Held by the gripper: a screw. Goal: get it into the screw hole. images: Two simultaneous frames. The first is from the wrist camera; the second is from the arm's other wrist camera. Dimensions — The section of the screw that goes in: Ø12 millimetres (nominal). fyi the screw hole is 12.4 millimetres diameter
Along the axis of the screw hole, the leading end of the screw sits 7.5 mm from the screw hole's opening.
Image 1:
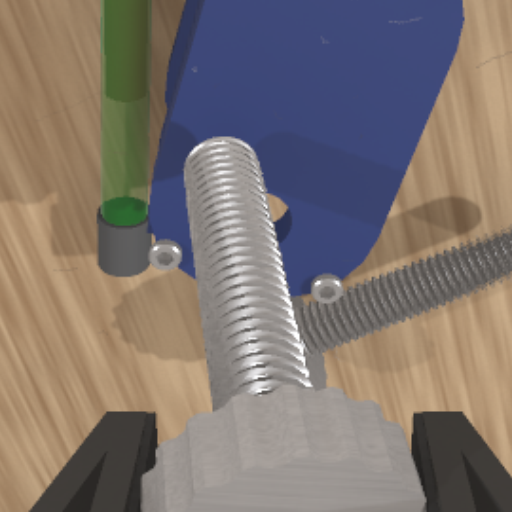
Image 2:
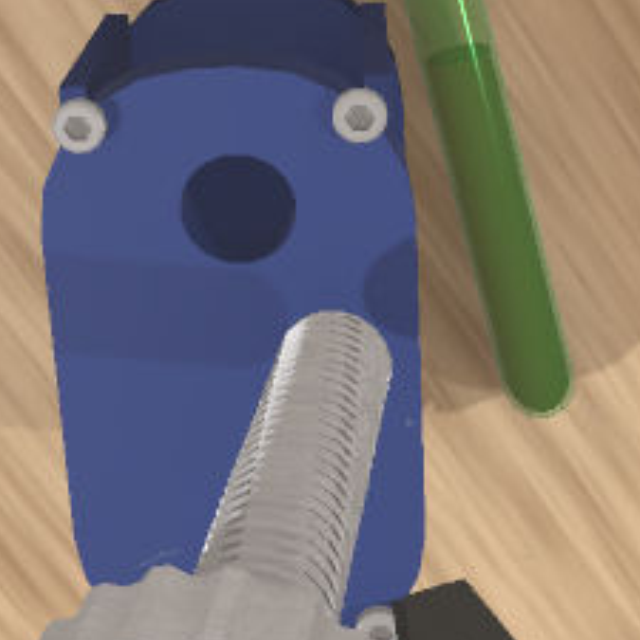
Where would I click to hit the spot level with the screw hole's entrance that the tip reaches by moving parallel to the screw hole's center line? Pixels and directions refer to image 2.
(336,328)

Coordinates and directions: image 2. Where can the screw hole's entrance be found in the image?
(237,209)

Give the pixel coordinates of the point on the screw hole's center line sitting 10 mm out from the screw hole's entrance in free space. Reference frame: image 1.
(256,259)

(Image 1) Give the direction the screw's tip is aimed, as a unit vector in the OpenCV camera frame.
[-0.17, -0.48, 0.86]

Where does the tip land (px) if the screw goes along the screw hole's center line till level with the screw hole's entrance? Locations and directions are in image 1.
(221,140)

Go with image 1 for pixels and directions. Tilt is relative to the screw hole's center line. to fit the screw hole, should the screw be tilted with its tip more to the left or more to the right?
right

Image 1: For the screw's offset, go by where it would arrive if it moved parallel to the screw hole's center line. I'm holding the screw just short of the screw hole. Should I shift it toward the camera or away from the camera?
I should shift it away from the camera.

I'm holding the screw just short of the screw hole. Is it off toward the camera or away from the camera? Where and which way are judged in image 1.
It's off toward the camera.

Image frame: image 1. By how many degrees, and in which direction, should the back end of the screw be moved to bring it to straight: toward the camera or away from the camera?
2°, toward the camera

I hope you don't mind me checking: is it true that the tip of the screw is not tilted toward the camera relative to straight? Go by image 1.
No

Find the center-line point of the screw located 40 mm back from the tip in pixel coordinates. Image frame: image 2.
(267,591)

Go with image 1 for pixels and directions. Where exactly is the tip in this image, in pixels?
(221,166)

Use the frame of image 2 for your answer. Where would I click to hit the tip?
(335,360)

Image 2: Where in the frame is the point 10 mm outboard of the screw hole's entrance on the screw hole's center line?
(230,245)

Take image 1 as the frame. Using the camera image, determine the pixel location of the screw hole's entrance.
(255,222)
